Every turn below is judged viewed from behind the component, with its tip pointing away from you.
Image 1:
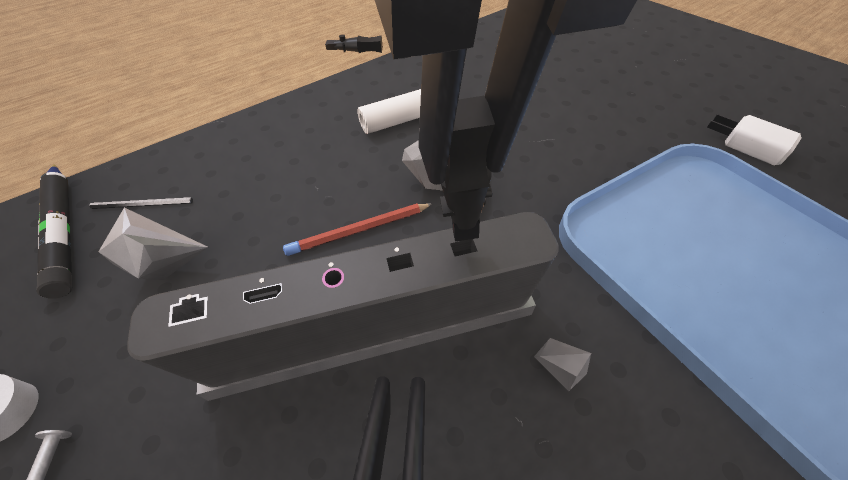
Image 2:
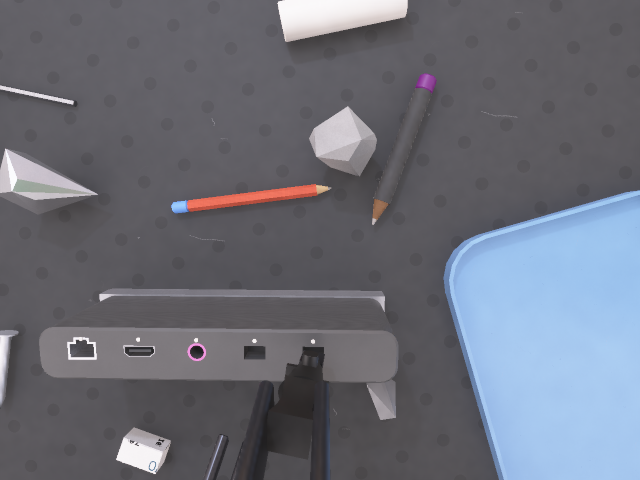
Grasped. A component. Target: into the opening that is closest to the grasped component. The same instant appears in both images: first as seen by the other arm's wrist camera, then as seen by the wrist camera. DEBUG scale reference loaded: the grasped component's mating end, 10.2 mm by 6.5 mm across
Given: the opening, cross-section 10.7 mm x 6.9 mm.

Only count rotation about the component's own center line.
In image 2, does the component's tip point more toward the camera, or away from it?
Away

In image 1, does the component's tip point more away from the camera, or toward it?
Away

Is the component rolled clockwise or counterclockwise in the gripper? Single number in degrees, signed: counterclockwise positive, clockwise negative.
-8
